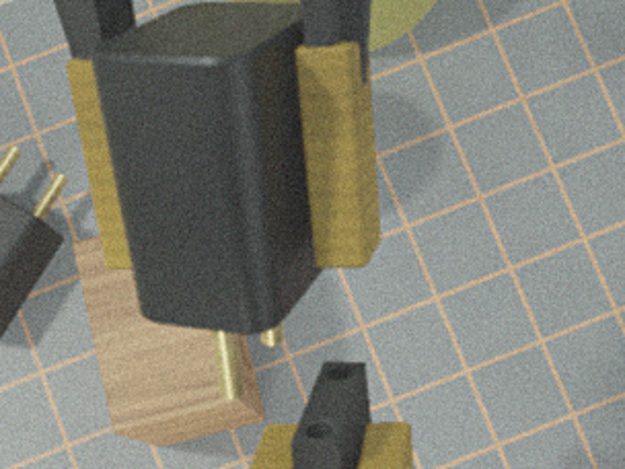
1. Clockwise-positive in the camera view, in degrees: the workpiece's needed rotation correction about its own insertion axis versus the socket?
-8°
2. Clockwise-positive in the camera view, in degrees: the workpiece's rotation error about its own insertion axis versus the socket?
8°
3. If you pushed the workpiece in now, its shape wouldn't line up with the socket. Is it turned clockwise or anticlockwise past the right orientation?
It's turned clockwise past it.
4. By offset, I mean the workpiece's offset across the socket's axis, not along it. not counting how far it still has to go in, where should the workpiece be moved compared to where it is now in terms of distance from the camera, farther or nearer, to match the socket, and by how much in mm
nearer, 6 mm
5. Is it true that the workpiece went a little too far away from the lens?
Yes
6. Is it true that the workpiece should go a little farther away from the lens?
No
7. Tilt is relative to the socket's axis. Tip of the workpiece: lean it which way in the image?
Right
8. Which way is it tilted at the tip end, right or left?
left
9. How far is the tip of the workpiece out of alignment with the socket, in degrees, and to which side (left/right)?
3 degrees, left
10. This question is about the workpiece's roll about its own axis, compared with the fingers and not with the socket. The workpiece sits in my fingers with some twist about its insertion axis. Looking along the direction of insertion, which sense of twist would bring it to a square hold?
Counterclockwise
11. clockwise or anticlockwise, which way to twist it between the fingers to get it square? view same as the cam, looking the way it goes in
anticlockwise
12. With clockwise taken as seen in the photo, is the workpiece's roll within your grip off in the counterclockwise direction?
No
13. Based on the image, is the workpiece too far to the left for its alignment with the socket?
Yes
